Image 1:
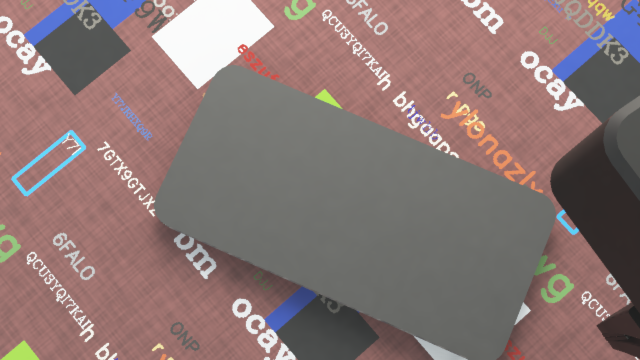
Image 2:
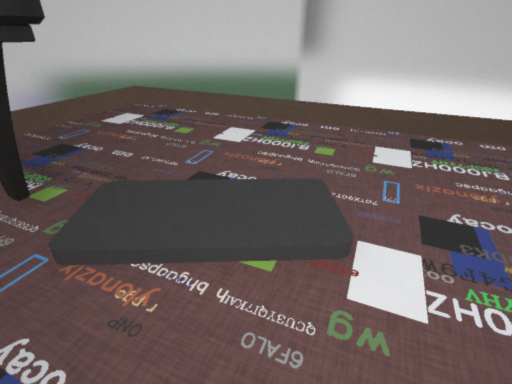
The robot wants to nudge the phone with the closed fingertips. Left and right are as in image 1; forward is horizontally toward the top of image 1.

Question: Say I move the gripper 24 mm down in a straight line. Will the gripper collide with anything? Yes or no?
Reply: Yes
